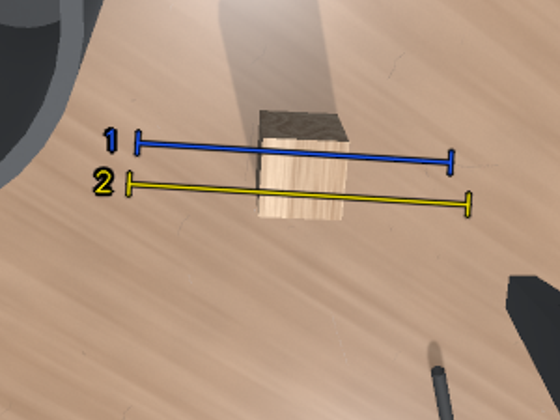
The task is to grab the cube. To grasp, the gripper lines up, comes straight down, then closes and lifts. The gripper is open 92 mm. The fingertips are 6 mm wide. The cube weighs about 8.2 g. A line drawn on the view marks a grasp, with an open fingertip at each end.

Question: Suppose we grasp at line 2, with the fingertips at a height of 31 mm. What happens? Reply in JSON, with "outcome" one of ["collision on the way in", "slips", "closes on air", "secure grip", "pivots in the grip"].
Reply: {"outcome": "closes on air"}
